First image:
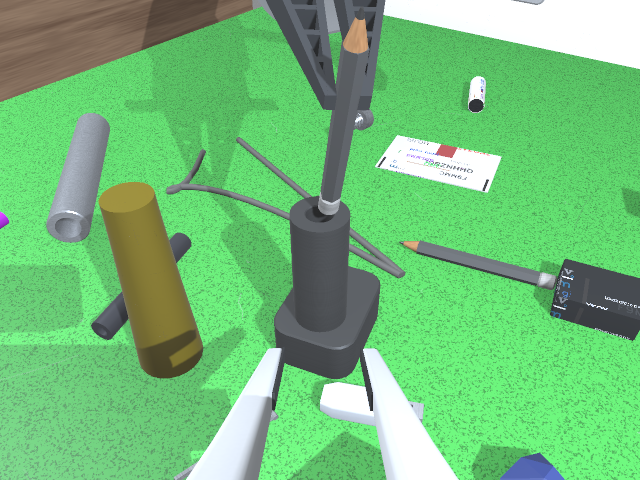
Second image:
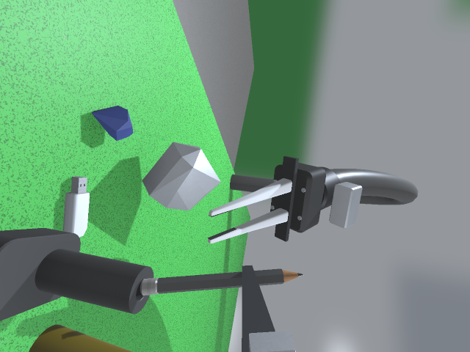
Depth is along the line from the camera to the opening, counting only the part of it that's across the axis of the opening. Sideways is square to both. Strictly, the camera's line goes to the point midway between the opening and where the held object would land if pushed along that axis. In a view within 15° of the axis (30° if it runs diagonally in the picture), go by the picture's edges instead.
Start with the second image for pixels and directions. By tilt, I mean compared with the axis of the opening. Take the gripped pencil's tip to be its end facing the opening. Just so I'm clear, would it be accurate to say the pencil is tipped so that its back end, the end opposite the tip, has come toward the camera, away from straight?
No
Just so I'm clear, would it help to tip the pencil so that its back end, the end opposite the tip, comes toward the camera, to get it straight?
Yes
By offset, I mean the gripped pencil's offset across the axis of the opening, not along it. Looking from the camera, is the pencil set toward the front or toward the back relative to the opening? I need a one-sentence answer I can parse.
It is set toward the front.
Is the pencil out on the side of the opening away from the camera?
No
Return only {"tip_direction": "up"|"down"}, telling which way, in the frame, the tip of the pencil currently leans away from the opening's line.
{"tip_direction": "down"}
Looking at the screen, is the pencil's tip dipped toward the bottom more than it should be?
Yes
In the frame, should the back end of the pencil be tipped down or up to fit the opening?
down
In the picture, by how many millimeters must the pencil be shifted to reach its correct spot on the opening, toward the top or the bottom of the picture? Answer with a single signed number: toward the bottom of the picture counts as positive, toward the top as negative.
+1.2 mm
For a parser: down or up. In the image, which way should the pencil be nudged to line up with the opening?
down
